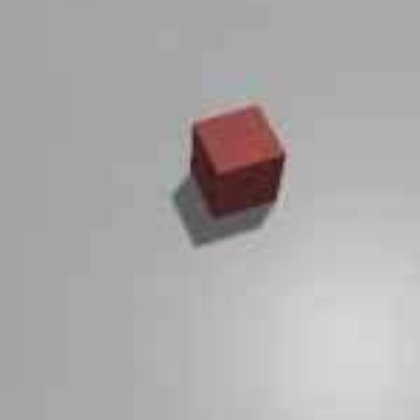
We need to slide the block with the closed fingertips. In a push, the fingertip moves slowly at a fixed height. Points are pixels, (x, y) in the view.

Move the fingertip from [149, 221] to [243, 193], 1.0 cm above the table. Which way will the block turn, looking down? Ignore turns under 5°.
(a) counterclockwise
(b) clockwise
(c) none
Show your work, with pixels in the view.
In the view, it goes mostly right.
The center of mass is at [235, 162]. Projected to the push's height, it's at [235, 168].
The push's line passes below the center of mass.
Pushing right, below the center of mass, turns it counterclockwise.
Answer: a
